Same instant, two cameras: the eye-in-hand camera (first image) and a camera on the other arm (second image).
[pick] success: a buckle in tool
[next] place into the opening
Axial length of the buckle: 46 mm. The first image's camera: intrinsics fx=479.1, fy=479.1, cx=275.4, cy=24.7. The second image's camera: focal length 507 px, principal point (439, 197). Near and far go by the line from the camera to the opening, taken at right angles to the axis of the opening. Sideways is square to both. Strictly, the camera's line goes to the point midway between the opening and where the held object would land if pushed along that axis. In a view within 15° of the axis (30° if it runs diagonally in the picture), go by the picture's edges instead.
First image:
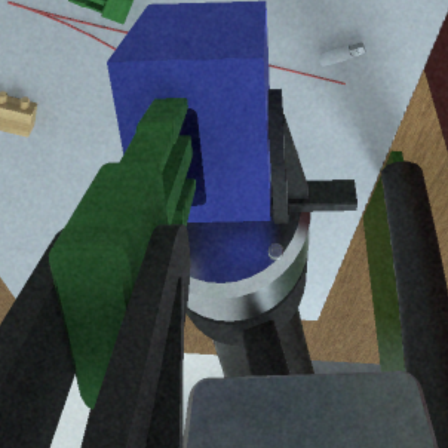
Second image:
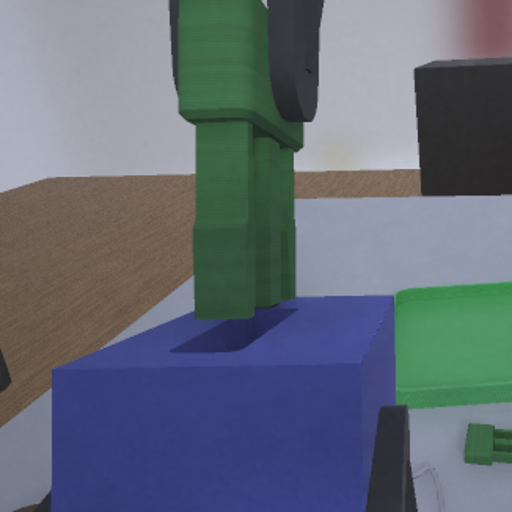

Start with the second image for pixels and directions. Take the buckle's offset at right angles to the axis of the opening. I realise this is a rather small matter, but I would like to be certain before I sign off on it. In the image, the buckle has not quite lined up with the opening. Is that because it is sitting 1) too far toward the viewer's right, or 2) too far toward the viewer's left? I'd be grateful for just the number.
1

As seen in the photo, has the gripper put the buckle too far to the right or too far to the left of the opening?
It has put it too far to the right.

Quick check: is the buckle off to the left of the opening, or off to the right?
It's off to the right.

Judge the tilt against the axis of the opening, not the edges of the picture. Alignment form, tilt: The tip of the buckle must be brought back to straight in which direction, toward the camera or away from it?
The tip must be brought back 3° away from the camera.

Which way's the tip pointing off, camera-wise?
Toward the camera.

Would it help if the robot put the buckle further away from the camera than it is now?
No
